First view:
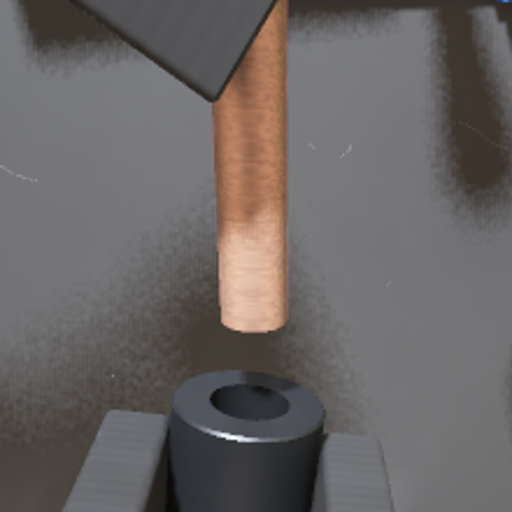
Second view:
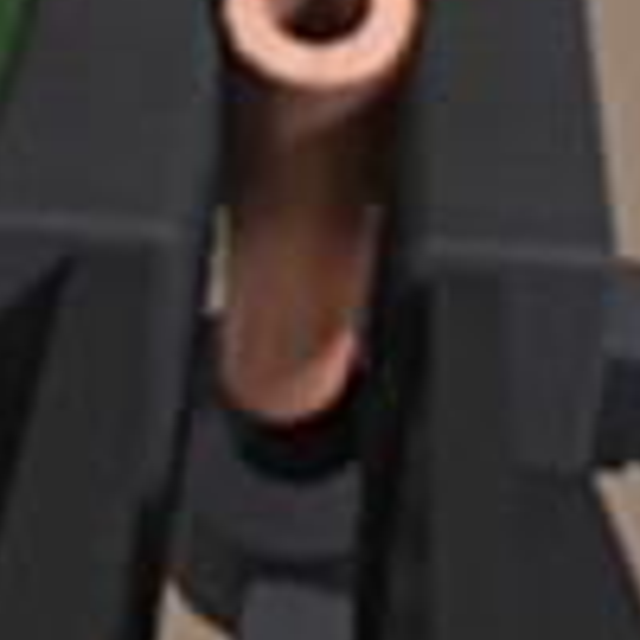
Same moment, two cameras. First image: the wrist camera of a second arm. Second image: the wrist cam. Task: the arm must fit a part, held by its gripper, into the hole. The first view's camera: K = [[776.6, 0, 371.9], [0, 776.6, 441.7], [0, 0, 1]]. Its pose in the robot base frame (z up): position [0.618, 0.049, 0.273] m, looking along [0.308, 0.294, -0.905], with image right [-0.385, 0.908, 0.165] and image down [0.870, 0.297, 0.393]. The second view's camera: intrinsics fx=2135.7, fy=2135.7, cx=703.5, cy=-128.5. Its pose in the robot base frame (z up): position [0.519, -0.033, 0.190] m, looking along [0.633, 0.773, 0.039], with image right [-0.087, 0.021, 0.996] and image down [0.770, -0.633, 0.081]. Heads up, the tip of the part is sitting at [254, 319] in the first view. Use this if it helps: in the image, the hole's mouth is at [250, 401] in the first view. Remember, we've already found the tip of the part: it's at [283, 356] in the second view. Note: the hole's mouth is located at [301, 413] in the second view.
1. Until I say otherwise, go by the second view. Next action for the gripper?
Swing the part's back end 7° further from the camera, pivoting on its leading end. Shift the part 1.6 mm to the right. Then guide it straight in.
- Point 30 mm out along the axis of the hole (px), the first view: [273, 182]
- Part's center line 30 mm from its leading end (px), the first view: [249, 74]
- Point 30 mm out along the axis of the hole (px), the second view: [320, 235]
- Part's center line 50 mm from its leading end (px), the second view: [312, 69]
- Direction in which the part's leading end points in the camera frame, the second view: [-0.20, 0.48, 0.85]
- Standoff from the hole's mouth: 11.6 mm
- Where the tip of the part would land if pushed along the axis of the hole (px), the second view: [278, 417]
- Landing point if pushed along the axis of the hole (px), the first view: [246, 396]
